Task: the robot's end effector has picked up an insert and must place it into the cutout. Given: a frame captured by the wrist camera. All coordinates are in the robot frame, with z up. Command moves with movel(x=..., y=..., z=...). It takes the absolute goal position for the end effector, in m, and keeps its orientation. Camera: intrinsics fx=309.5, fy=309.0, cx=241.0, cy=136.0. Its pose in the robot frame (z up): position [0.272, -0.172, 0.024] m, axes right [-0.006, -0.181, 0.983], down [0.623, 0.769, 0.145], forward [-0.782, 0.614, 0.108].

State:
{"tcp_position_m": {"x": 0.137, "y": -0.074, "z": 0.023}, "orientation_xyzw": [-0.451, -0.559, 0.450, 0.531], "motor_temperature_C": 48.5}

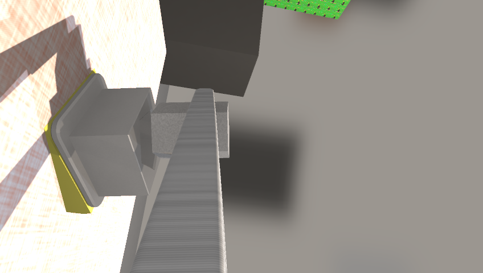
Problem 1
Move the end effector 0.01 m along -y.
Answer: movel(x=0.137, y=-0.084, z=0.023)
